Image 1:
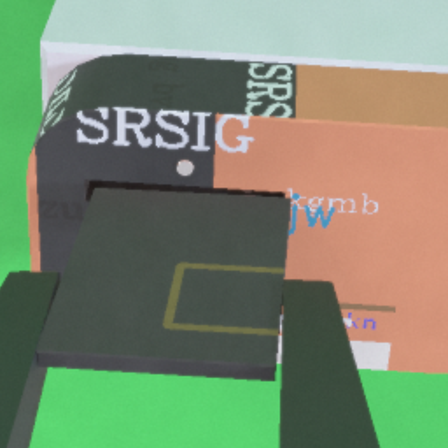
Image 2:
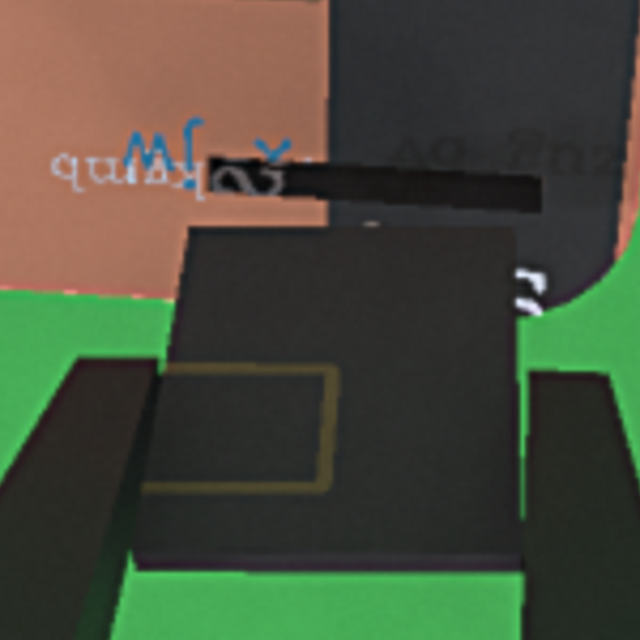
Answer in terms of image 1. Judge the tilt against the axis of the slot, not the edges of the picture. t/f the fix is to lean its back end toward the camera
false

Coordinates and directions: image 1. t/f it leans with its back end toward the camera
true

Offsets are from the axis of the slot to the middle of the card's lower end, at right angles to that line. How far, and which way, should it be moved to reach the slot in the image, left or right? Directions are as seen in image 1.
1 mm left

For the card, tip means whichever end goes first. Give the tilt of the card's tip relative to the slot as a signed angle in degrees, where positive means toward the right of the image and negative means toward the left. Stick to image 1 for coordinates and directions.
+2.8°

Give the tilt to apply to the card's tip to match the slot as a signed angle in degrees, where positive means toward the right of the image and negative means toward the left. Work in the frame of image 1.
-2.8°

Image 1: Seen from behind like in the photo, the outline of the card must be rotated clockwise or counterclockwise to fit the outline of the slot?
clockwise

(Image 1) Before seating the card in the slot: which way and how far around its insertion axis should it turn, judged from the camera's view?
clockwise 2.4°

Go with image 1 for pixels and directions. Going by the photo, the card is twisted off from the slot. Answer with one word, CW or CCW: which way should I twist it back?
CW

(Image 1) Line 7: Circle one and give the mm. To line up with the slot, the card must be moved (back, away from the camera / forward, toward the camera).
Back, away from the camera, 2 mm
